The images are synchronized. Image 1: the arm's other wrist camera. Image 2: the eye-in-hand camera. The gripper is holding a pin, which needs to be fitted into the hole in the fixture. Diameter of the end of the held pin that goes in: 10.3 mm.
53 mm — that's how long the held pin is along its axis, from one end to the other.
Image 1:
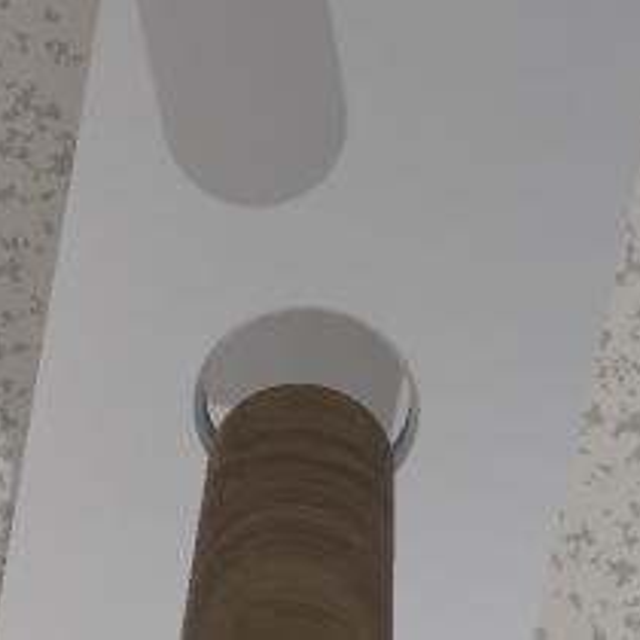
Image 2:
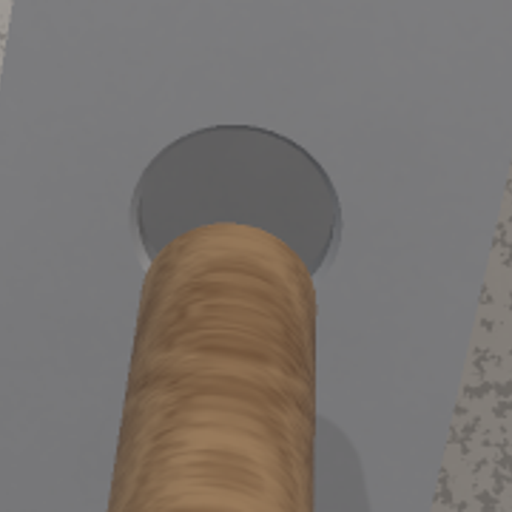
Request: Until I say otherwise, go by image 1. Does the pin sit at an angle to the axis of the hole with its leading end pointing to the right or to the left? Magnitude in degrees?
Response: 0°

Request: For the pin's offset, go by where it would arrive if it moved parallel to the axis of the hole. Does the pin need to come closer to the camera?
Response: No.

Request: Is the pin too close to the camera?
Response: Yes.
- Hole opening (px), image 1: (306, 408)
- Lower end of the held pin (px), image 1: (301, 468)
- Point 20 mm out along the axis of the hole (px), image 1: (292, 592)
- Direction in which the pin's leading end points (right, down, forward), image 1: [0.05, -0.26, 0.96]
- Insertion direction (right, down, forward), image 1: [0.05, -0.25, 0.97]
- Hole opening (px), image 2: (235, 223)
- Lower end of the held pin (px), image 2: (228, 303)
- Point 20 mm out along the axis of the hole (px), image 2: (220, 390)
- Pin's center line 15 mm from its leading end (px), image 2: (217, 439)
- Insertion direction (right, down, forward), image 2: [0.06, -0.27, 0.96]
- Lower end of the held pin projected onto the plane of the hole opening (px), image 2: (234, 235)
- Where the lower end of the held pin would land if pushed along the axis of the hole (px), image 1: (307, 395)
